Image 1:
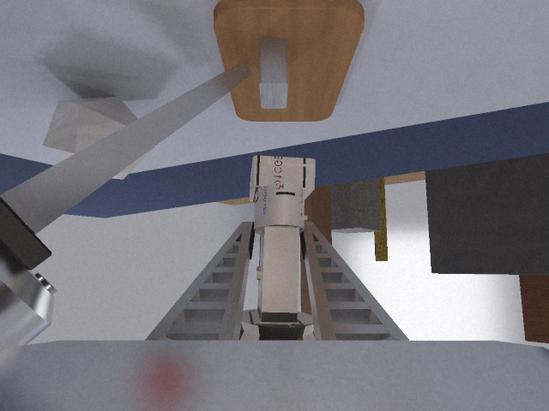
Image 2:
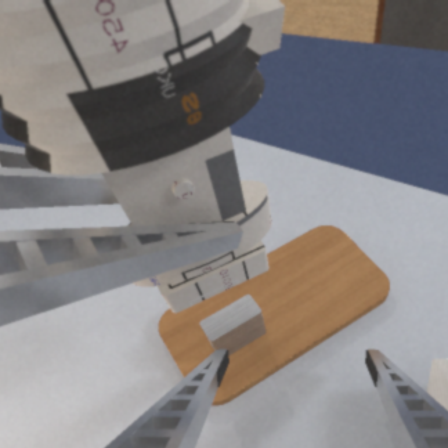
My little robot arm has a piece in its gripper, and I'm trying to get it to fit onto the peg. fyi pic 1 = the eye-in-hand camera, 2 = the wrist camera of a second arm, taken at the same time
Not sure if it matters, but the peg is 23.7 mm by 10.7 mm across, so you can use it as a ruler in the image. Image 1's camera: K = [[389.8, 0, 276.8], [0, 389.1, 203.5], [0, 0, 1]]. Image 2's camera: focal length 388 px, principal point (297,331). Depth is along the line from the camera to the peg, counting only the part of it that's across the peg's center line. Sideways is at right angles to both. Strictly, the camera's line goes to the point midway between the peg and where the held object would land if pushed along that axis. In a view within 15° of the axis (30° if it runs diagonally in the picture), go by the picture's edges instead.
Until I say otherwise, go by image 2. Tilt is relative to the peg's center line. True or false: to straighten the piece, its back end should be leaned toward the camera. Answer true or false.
false

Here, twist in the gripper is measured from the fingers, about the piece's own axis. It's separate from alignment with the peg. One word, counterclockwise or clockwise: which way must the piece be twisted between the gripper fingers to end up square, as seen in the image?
counterclockwise

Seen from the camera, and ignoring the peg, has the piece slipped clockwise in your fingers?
Yes

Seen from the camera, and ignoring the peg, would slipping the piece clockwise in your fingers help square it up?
No

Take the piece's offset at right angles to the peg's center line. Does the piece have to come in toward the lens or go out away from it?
in

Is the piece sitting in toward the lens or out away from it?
out

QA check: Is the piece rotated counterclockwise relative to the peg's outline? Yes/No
No

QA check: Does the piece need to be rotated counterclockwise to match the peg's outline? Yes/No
Yes
